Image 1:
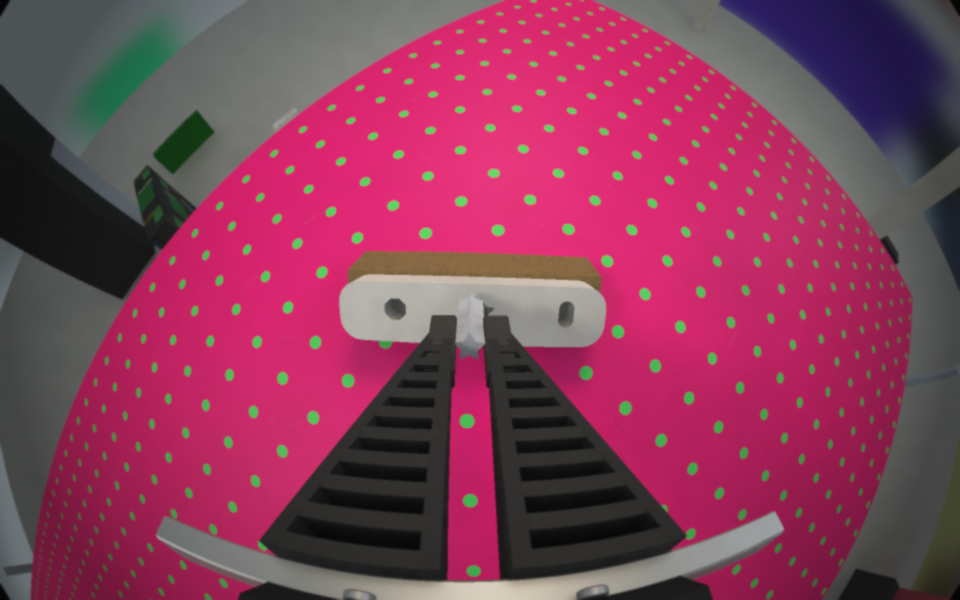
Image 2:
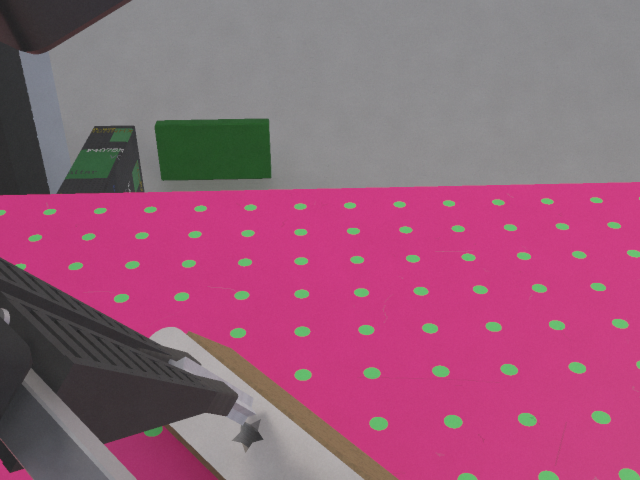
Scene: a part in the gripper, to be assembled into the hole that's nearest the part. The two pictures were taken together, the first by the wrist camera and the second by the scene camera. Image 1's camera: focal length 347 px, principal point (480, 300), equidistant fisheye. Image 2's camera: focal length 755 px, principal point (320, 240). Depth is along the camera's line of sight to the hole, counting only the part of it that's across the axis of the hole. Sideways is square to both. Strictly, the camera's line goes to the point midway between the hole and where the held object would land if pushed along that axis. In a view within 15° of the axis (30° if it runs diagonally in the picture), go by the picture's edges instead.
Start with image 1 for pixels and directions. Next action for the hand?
Tilt the part's back end 2 degrees left and 5 degrees closer to the camera, pivoting on its tip. Shift the part 4.2 mm right and 4.6 mm farther from the camera. Then guide it straight in.
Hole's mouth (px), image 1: (480, 312)
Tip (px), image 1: (471, 303)
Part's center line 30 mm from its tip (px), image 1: (469, 335)
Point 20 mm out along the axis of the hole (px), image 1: (479, 327)
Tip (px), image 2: (244, 410)
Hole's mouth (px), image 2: (248, 434)
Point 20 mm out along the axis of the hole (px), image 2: (217, 411)
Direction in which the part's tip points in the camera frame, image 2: [0.42, 0.46, 0.78]
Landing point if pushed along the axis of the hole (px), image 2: (251, 415)
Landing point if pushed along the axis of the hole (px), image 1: (471, 300)
